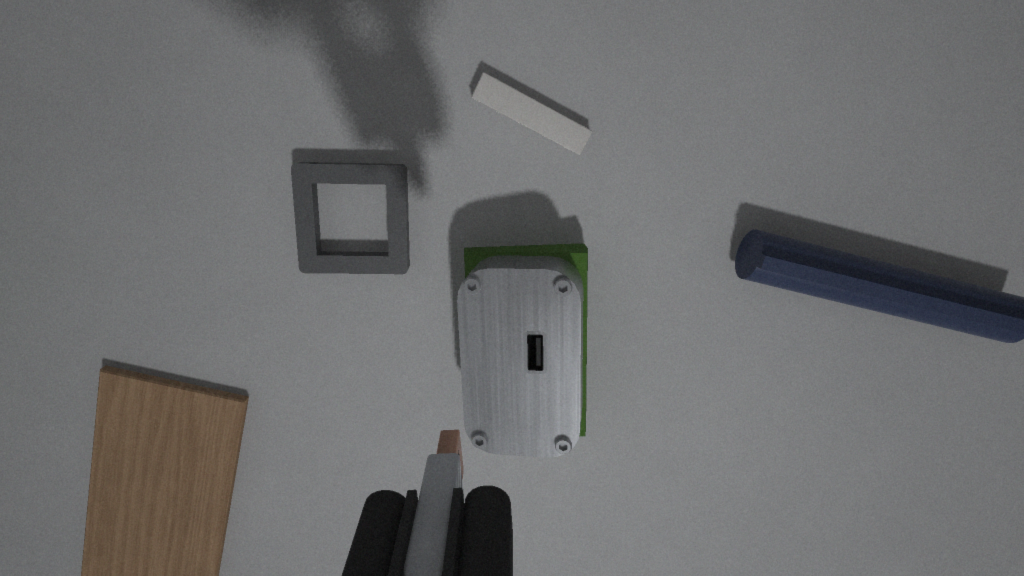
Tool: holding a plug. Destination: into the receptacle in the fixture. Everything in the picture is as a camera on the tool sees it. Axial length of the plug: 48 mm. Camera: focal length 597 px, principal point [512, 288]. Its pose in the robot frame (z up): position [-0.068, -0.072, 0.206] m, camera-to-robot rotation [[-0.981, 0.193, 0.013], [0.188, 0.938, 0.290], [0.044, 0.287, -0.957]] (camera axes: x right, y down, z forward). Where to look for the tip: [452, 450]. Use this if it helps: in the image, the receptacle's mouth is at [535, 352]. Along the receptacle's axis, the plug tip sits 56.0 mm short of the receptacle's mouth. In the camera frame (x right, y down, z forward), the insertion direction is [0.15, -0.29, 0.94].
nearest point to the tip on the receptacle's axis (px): [507, 446]

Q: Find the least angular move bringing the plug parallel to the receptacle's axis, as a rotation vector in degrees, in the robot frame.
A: [6, 8, -1]

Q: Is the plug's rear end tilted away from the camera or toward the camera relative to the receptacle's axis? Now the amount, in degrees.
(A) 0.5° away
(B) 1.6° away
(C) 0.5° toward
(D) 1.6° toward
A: B

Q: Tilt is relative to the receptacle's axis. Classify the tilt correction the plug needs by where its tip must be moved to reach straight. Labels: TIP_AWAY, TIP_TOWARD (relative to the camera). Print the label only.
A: TIP_AWAY

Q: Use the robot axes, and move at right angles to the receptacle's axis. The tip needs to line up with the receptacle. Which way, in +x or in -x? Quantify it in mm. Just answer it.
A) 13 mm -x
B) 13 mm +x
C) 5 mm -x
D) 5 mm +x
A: A

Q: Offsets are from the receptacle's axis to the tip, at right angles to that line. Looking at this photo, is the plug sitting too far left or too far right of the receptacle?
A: It's sitting too far left.
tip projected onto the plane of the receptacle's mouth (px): [494, 356]
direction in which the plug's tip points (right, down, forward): [0.00, -0.37, 0.93]

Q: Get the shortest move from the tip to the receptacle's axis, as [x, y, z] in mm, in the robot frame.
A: [-13.3, 0.1, 2.6]

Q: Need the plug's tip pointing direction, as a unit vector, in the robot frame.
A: [-0.06, -0.07, -1.00]

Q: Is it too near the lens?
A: No

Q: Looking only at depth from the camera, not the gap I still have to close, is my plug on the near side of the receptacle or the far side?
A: It's on the far side.
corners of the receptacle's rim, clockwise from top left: [527, 334], [543, 334], [543, 371], [527, 370]

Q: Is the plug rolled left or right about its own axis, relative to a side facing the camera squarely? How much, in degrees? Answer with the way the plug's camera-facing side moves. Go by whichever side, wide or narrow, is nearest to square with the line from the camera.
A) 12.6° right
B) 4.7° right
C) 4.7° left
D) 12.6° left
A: D

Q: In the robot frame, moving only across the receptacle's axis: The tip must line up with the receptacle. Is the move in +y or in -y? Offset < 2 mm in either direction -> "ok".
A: ok
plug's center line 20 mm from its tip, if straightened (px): [428, 503]
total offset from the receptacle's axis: 14 mm
